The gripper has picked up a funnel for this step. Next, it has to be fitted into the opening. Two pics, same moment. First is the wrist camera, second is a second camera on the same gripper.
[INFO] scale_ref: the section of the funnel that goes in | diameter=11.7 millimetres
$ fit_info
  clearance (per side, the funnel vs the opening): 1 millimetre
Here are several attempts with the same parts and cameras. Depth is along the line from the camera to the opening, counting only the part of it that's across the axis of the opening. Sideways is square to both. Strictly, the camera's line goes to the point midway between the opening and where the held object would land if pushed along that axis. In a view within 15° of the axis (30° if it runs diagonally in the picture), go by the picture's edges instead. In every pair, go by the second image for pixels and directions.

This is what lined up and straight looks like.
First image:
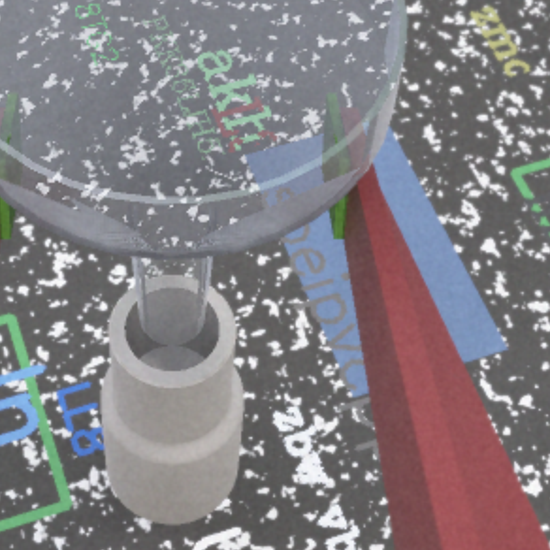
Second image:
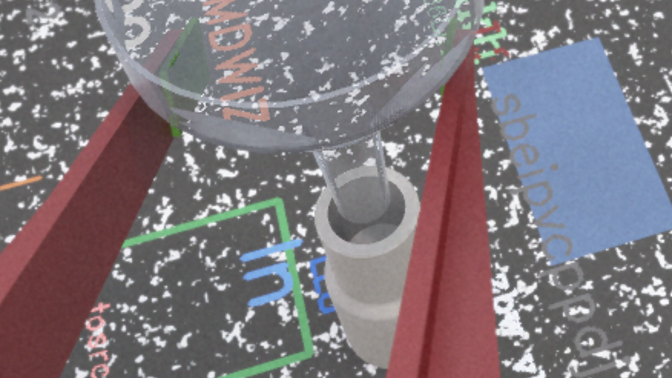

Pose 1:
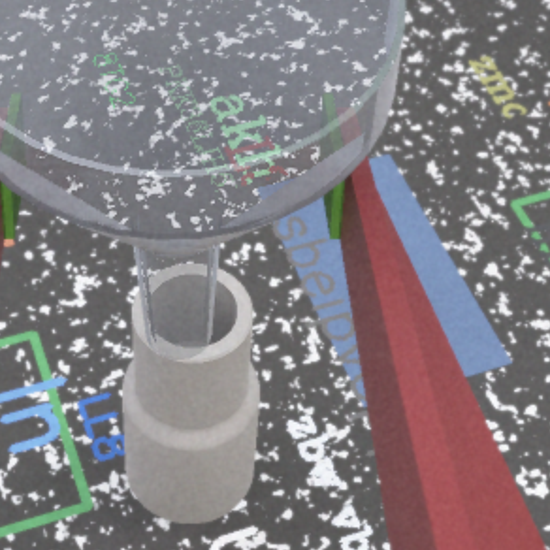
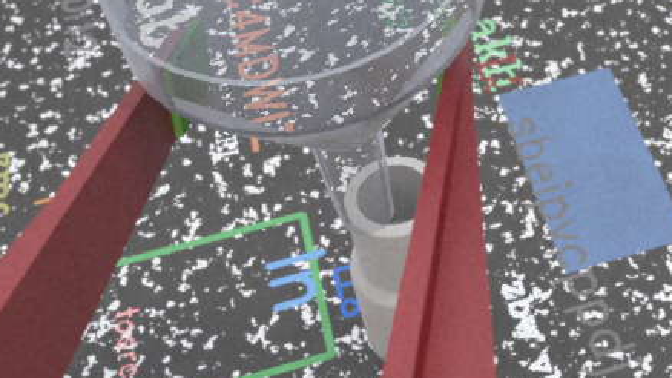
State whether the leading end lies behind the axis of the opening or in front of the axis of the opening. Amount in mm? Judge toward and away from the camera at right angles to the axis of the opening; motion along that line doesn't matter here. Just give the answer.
10.3 mm in front

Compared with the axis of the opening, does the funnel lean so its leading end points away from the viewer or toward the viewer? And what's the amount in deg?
2° away

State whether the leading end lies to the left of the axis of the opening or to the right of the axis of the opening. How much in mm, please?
5.2 mm left
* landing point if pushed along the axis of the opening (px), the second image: (374, 246)

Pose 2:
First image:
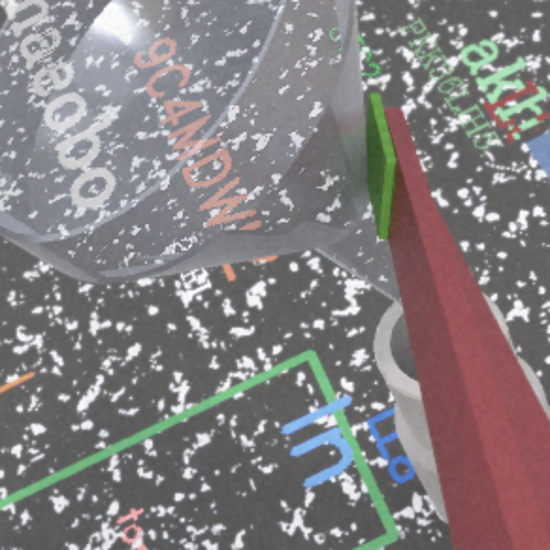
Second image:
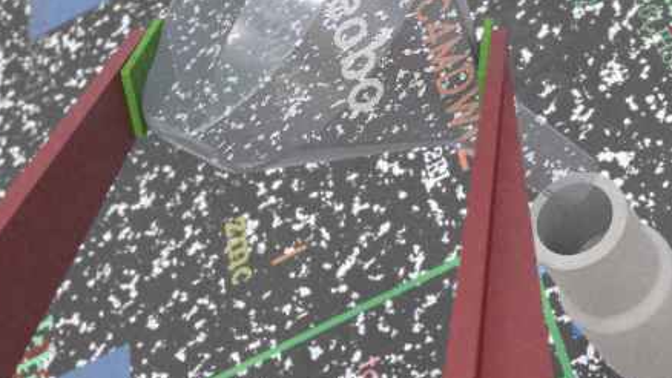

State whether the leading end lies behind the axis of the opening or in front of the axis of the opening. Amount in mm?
2.0 mm behind

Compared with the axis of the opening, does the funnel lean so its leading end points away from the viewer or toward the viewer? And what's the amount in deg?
12° toward

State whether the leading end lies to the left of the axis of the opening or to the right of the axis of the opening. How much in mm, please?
3.8 mm right
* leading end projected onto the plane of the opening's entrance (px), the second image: (587, 197)

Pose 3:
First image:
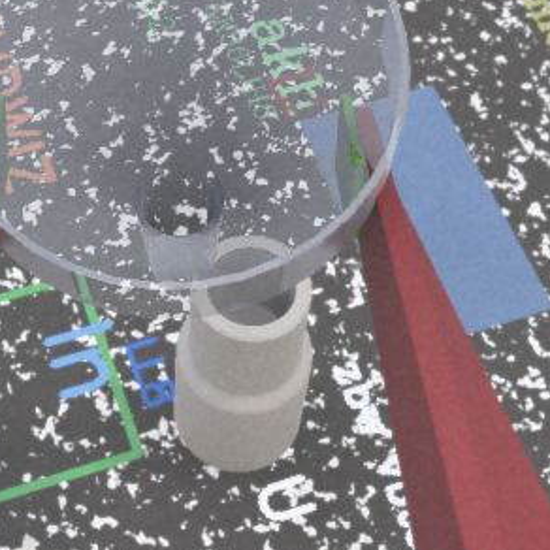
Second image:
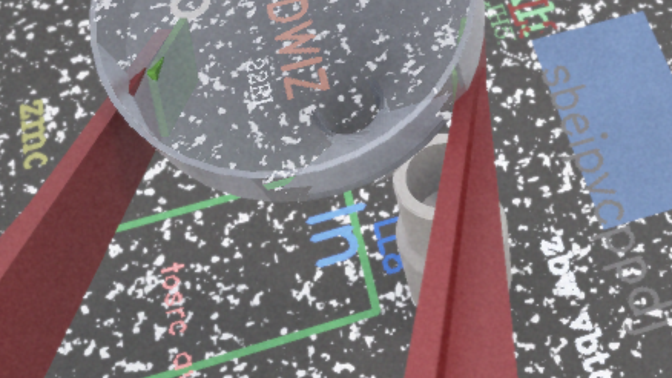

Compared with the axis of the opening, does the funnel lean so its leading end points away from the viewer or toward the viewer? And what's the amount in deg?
10° away

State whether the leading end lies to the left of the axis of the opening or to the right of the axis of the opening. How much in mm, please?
10.7 mm left
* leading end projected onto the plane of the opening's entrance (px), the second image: (384, 182)

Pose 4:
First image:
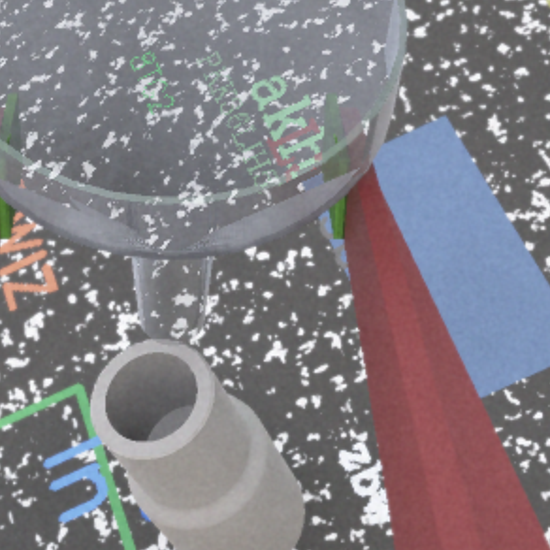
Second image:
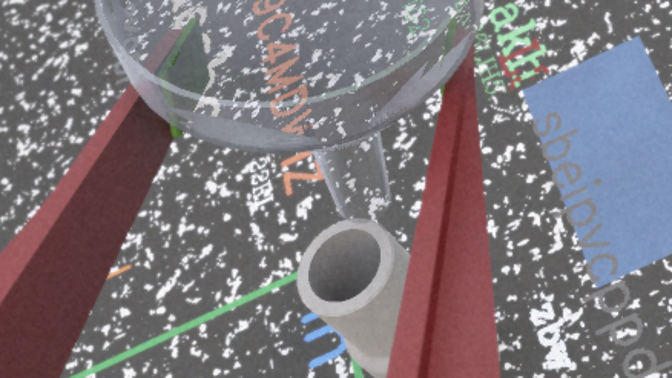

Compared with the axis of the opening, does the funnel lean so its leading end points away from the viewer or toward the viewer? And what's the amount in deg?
12° away

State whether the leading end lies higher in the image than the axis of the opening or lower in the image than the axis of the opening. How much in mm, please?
10.1 mm higher
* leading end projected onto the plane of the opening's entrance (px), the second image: (373, 210)
